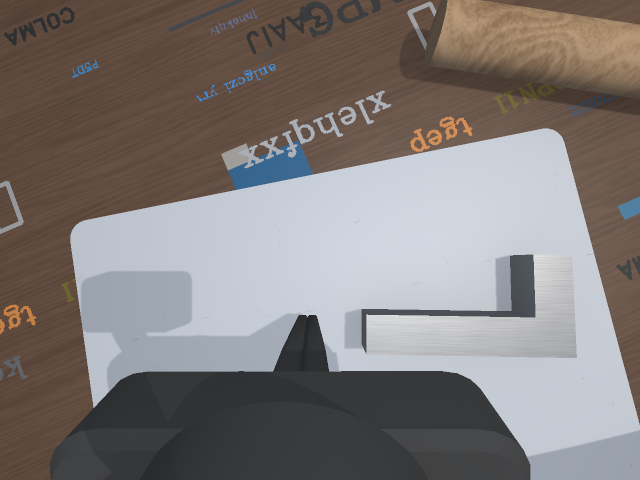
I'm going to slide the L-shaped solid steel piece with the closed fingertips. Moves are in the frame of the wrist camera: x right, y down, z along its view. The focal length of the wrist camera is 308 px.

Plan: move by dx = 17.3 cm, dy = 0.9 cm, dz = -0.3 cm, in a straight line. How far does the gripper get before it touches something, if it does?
About 2.5 cm

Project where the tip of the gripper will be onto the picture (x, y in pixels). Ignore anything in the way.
(632, 337)
